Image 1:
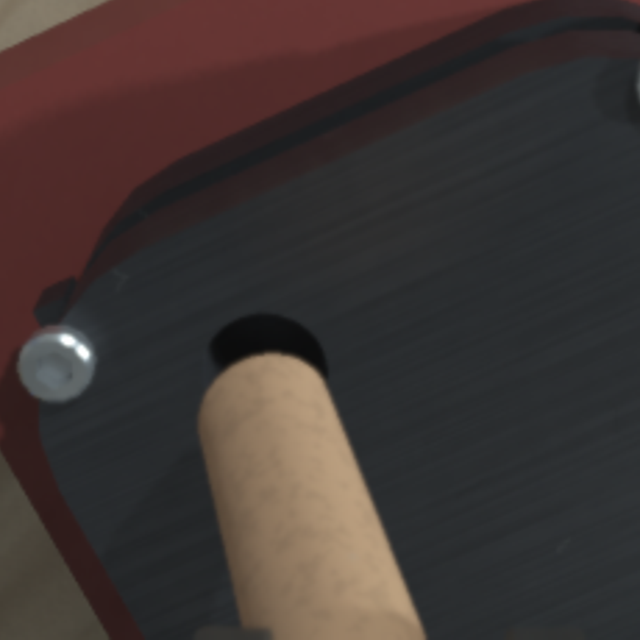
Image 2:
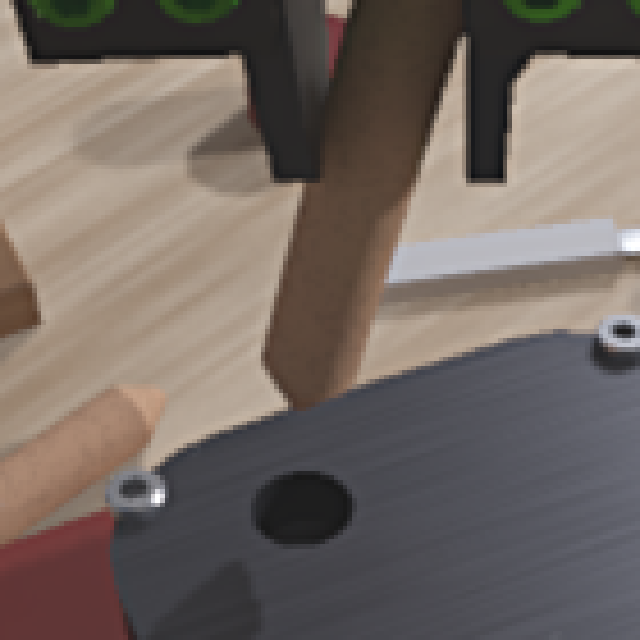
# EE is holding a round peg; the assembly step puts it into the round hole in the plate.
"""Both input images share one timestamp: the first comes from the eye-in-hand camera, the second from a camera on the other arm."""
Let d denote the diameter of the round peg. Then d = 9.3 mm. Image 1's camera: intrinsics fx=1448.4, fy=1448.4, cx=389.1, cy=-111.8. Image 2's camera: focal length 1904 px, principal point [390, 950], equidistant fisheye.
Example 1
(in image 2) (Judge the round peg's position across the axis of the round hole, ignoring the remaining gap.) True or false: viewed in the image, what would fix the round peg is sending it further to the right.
False
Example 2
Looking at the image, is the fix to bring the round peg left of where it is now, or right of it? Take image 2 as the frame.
The fix is to bring it left.
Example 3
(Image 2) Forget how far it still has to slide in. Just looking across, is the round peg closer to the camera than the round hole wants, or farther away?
farther away
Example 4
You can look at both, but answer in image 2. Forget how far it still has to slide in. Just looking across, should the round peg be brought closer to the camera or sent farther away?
closer
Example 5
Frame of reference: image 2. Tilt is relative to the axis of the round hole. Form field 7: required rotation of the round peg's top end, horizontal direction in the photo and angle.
Left, 14°
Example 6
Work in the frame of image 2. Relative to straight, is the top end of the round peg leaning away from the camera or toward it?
It leans 3 degrees toward the camera.
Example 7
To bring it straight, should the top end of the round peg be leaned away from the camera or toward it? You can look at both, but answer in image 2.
Lean it 3 degrees away from the camera.
